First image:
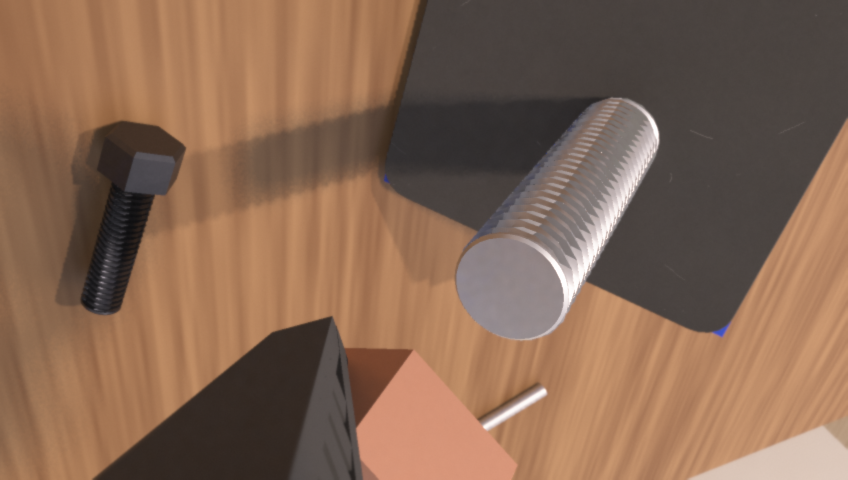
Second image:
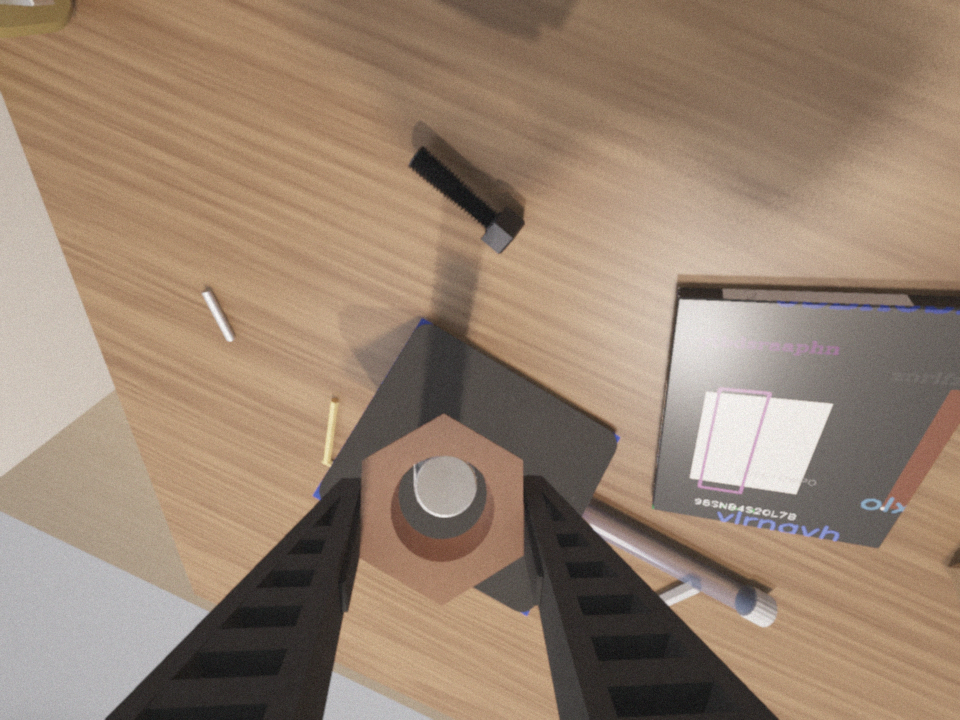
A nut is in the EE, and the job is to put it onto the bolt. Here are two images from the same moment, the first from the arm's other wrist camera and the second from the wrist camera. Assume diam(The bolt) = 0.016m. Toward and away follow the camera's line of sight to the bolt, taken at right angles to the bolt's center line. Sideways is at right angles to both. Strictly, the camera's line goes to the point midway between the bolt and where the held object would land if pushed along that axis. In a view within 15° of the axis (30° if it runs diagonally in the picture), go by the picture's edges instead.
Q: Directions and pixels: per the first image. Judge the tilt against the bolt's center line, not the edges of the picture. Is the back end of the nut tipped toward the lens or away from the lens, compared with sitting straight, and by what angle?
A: Away from the lens, 3.1°

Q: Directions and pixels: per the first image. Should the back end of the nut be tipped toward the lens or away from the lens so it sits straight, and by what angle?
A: Toward the lens, 3.1°

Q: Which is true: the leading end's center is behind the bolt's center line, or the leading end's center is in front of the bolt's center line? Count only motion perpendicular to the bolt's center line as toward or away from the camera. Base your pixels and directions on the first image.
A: Behind
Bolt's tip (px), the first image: [508, 289]
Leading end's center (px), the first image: [383, 451]
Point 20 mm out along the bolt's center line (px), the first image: [449, 373]
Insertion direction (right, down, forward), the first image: [0.40, -0.41, 0.82]
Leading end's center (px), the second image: [443, 493]
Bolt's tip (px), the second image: [446, 485]
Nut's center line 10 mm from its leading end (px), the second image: [443, 503]
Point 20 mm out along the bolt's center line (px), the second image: [452, 501]
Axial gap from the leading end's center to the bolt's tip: 30.7 mm
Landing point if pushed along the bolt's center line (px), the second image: [435, 471]
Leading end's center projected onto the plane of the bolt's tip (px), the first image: [487, 308]
